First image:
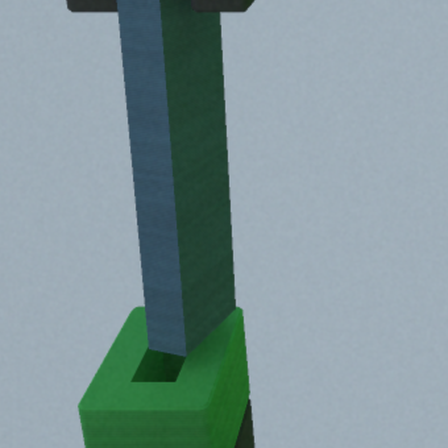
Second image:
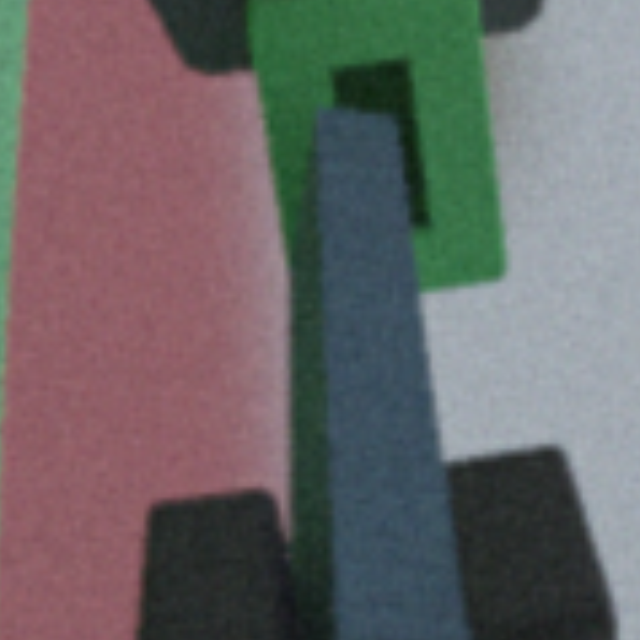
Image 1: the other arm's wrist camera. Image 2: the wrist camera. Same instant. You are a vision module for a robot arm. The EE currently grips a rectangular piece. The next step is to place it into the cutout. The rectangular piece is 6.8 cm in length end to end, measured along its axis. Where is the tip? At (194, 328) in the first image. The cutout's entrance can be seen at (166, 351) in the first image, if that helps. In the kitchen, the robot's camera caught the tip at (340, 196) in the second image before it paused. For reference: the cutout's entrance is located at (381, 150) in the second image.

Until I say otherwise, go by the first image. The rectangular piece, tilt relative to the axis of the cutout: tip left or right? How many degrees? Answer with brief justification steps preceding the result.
Tip at (194, 328)
50 mm back along its center line: (171, 11)
If it were straight, that would be at (158, 14)
The difference has a component of 13.4 px right
At about 7.55 px/mm, that's 13.4 / 7.55 = 1.8 mm
Its back end leans asin(1.8 / 50) = 2° that way, so its tip points left
=> 2 degrees left

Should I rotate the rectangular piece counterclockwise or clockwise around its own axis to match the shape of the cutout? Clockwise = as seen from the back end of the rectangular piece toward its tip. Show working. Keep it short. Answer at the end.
Across its tip, its midline runs from (176, 324) to (212, 331)
Matched to the cutout, that would run from (173, 327) to (214, 328)
So it's rolled about 17° clockwise
=> counterclockwise

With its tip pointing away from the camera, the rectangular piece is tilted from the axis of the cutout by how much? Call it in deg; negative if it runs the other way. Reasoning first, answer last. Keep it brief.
If it were straight, the rectangular piece would be seen about 58° from end-on
It's seen about 60° from end-on
Its back end leans 60 - 58 = 2° away from the camera, so its tip points towards the camera
=> -2

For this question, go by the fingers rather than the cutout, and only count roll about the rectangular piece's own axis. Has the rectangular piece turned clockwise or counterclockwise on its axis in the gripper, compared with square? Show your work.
Across its tip, its midline runs from (176, 324) to (212, 331)
Square in the fingers, that would run from (173, 327) to (214, 328)
So it's rolled about 17° clockwise
=> clockwise

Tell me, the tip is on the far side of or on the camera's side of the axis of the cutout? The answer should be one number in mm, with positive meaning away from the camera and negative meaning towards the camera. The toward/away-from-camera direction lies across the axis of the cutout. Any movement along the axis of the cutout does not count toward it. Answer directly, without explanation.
+1.2

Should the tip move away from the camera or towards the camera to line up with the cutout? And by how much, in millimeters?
1.2 mm towards
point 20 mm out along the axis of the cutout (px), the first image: (152, 237)
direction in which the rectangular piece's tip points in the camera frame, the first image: [-0.02, 0.94, 0.34]
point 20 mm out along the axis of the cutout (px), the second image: (399, 246)
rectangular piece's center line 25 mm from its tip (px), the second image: (350, 344)
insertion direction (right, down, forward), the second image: [-0.08, -0.24, 0.97]
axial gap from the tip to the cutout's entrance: 2.7 mm
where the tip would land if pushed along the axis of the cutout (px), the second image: (339, 184)
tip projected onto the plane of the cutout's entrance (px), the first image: (195, 342)
